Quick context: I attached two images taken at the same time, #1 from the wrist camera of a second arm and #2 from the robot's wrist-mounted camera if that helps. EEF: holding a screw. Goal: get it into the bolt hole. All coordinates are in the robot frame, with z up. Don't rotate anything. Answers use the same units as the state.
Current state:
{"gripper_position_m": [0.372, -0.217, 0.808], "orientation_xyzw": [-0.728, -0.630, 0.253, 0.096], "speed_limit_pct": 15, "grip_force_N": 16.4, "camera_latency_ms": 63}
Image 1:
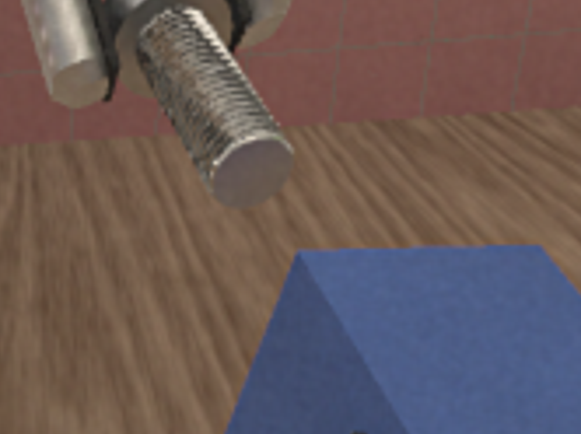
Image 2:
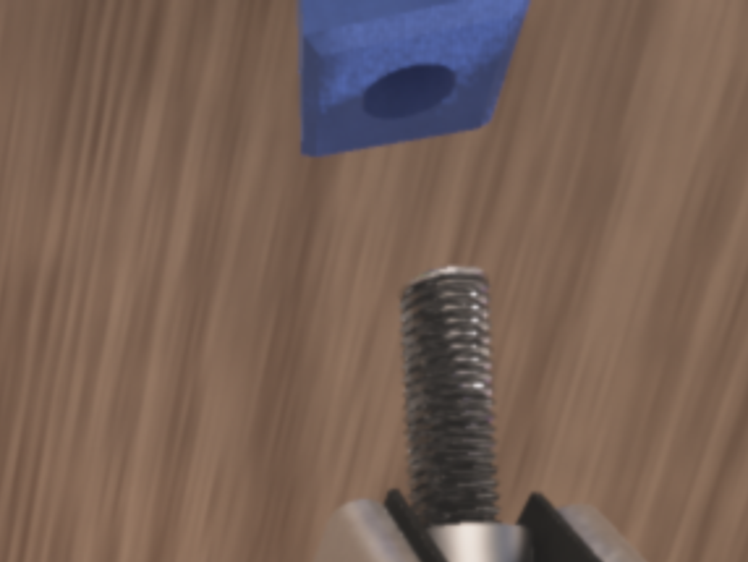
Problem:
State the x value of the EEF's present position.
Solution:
0.372
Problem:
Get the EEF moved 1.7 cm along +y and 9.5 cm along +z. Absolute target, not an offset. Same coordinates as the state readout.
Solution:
[0.372, -0.200, 0.903]
